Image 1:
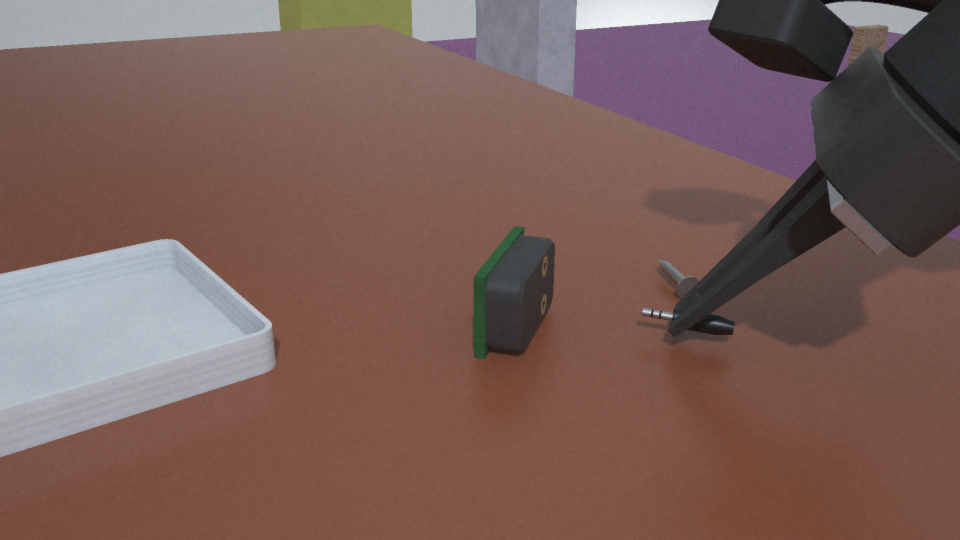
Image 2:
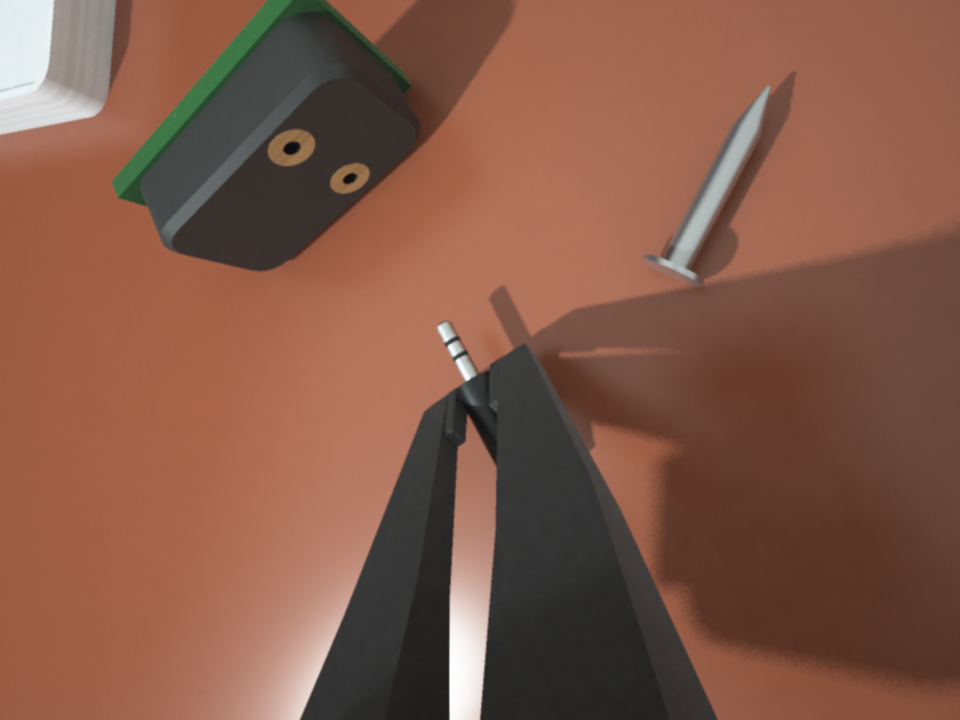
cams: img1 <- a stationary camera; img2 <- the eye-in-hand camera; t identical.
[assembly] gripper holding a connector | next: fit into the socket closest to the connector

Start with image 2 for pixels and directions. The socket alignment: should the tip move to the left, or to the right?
left

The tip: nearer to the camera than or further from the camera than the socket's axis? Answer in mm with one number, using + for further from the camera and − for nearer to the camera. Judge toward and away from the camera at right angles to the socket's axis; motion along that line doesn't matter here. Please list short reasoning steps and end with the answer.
Image 2: tip at (442, 323), socket at (350, 178)
Image 1: tip at (641, 311), socket at (543, 304)
Let g be the gap along the axis, d the offset away from image 2's camera, and s the offset to the right in image 2
s ≈ 2.7 mm
In image 2 it looks 33.4 mm out along the axis: 0.81 g + 0.59 d - 0.01 s = 33.4
In image 1 it looks -2.7 mm across the axis (down is positive): 1.0 d - 0.06 s = -2.7
Solving: g = 43.1 mm, d = -2.5 mm
Answer: -2.5
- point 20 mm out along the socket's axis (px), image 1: (587, 310)
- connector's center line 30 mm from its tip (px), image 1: (711, 324)
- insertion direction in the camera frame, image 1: [-0.95, -0.12, 0.28]
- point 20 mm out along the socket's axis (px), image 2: (386, 246)
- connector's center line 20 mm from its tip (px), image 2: (488, 406)
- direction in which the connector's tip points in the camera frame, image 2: [-0.48, -0.85, 0.21]
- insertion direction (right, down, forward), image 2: [-0.47, -0.85, 0.25]
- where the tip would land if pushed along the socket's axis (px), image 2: (357, 167)
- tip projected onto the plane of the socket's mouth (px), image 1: (545, 298)

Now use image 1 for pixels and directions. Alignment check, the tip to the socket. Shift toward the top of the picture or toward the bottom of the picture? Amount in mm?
down, 2.7 mm

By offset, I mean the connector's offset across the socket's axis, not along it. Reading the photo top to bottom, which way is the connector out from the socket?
Toward the top
